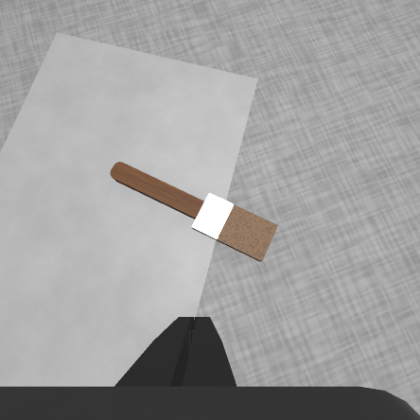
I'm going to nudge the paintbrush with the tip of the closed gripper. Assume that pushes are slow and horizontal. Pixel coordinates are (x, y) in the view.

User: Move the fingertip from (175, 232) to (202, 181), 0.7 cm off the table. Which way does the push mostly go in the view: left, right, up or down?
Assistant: up

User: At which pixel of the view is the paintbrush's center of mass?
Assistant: (200, 211)

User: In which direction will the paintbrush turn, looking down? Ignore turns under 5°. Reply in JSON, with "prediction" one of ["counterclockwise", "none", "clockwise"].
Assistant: {"prediction": "clockwise"}
